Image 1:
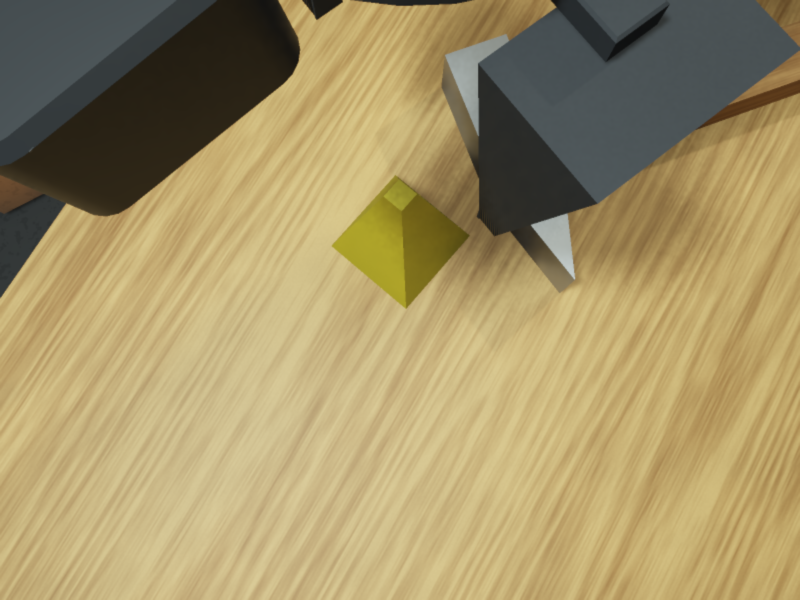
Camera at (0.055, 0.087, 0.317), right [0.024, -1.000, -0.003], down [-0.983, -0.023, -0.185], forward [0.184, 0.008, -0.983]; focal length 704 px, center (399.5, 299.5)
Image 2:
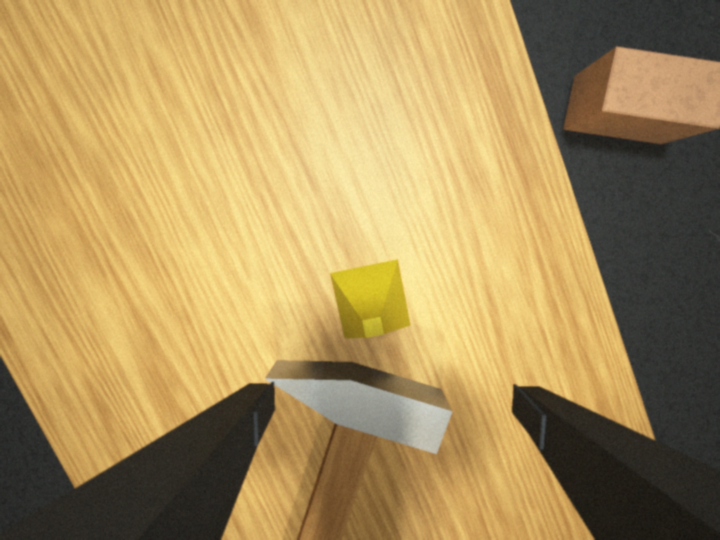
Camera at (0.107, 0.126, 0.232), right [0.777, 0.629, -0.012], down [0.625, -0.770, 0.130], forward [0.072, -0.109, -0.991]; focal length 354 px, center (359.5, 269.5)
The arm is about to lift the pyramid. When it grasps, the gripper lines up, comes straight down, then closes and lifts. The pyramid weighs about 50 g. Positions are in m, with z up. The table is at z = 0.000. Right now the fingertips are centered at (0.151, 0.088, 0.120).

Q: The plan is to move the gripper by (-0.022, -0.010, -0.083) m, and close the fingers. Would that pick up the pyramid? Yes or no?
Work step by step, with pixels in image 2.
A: Open fingertips: (270, 314) and (409, 316)
Their height above the table: 0.037 m
Way in: clear.
The fingers overlap it by 0.027 m from their tips.
Width at the pads: 0.026 m
Once gripped, the pads press on it about 15° from head-on.
Weight: about 50 g
Center of mass: (371, 306), 0.002 m horizontally from the middle of where it's gripped
The pads can hold that.
Answer: Yes

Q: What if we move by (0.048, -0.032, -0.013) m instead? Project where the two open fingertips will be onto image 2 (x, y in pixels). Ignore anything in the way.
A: (331, 511) and (533, 514)

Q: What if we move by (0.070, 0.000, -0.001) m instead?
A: (433, 513) and (660, 517)

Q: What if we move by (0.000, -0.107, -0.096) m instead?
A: (212, 445) and (335, 446)
